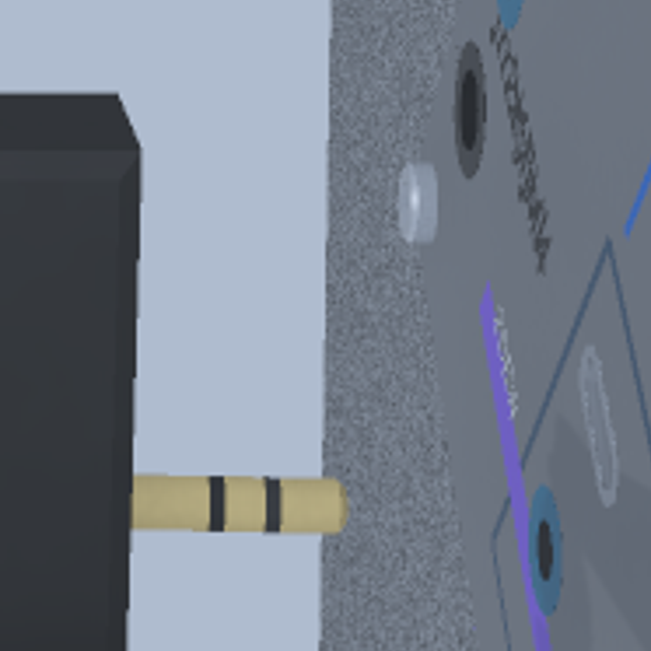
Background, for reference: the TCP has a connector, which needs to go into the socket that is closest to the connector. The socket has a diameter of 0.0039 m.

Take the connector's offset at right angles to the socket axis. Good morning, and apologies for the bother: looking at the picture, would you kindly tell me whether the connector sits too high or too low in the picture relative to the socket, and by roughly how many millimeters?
Too high, by 2.6 mm
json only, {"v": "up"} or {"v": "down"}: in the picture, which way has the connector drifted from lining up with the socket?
{"v": "up"}
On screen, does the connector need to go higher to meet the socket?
No
